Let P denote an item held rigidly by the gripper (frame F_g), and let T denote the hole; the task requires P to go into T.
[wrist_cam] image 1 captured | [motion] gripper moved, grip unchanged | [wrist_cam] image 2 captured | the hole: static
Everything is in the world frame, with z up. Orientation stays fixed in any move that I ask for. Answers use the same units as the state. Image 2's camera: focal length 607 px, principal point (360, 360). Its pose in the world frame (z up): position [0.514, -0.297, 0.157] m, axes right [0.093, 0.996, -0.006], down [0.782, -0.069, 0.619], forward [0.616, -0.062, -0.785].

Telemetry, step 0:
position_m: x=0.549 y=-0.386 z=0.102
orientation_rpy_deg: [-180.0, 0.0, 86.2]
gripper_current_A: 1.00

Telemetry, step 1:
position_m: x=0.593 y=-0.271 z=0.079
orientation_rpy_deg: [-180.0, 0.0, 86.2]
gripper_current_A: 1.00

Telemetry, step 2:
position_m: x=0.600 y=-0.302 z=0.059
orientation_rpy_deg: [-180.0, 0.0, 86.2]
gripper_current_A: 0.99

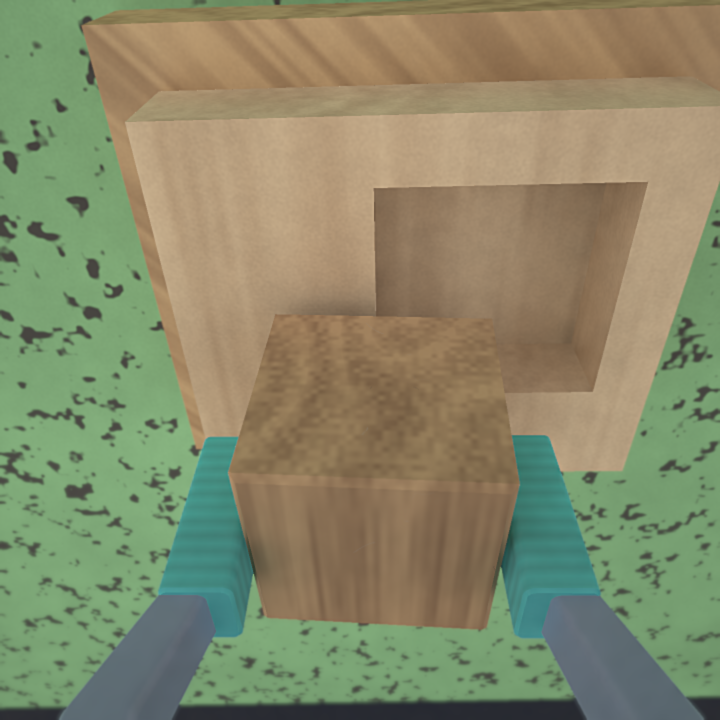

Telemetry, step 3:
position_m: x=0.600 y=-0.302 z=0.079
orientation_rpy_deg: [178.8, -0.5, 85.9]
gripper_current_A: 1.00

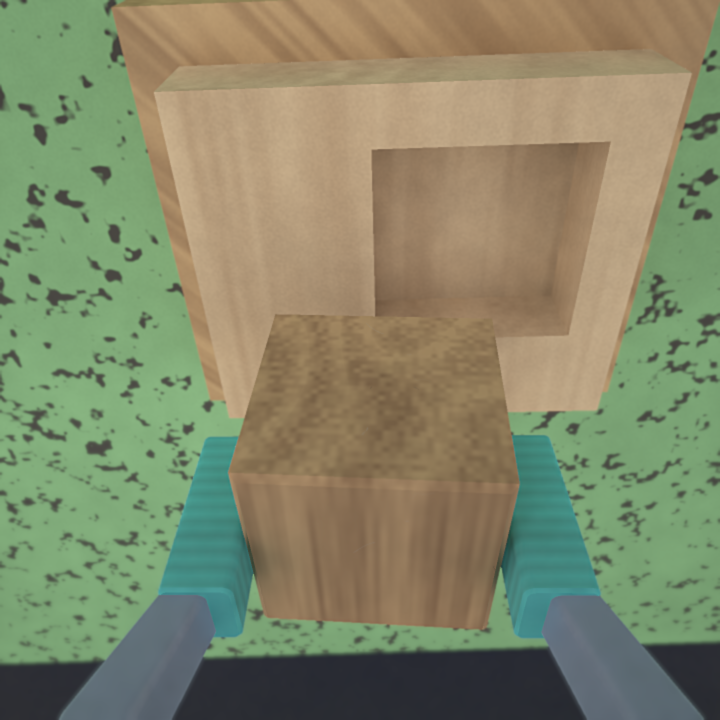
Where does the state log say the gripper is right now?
x=0.600 y=-0.302 z=0.079

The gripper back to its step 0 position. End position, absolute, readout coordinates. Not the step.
x=0.549 y=-0.386 z=0.102
